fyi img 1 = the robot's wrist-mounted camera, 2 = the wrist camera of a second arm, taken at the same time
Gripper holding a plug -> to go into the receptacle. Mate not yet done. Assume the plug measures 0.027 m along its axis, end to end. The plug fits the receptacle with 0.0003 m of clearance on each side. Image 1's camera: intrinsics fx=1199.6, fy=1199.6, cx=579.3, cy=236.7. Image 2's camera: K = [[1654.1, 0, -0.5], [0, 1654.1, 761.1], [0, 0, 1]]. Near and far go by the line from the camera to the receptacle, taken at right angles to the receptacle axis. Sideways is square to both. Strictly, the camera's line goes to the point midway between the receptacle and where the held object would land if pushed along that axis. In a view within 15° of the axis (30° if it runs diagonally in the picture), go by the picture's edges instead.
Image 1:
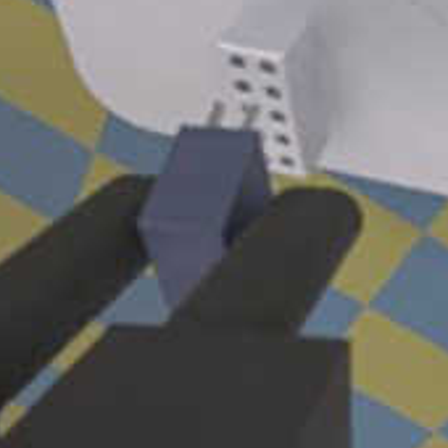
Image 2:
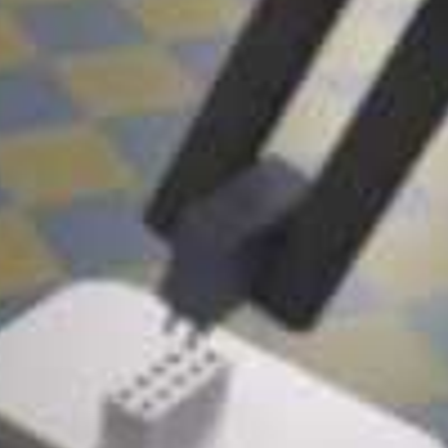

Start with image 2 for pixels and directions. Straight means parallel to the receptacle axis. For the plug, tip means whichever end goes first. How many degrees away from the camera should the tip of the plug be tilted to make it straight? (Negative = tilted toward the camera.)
-6.4°
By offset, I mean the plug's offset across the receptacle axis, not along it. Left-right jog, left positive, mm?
6.7 mm
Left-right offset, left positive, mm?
-6.7 mm
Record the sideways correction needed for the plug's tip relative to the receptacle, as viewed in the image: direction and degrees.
Right, 9.7°
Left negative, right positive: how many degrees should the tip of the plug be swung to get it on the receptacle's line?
9.7°
